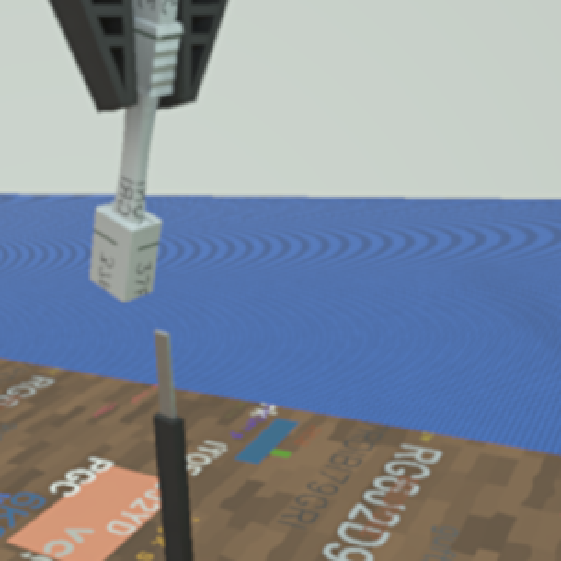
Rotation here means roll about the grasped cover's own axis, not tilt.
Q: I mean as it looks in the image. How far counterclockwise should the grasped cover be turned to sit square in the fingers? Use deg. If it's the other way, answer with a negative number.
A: -20
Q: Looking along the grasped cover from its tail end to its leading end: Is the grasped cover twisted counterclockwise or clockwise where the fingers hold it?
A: Counterclockwise
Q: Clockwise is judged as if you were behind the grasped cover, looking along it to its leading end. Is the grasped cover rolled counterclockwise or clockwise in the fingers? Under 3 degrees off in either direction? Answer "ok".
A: Counterclockwise
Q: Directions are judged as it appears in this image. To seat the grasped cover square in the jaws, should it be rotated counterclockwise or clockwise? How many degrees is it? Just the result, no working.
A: Clockwise, 20 degrees
